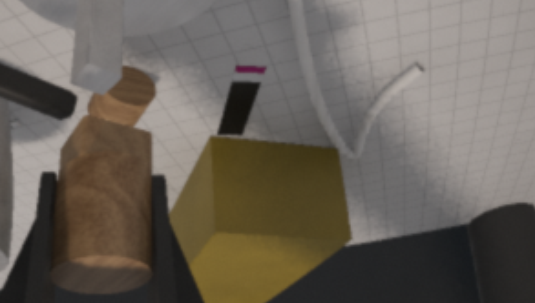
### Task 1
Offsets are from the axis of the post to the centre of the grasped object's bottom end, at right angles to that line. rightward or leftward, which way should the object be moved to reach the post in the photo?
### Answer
leftward

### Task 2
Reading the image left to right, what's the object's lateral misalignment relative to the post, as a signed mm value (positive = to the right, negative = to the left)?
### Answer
+3 mm

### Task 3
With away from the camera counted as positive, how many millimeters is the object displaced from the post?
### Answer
-5 mm

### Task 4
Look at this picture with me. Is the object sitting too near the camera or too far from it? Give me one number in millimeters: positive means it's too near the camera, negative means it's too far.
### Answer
+5 mm

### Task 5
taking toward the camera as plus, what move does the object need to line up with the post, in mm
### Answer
-5 mm

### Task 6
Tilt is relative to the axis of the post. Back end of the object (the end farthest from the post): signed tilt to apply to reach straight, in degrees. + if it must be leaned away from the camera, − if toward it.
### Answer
2°

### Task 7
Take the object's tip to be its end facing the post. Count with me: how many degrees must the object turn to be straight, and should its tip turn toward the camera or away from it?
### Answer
2 degrees, toward the camera.

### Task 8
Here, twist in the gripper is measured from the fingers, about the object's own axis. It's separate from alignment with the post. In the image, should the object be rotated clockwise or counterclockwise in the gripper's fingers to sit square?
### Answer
counterclockwise

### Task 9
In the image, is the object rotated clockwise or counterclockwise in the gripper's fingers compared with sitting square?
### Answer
clockwise

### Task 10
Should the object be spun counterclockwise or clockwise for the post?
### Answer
Clockwise
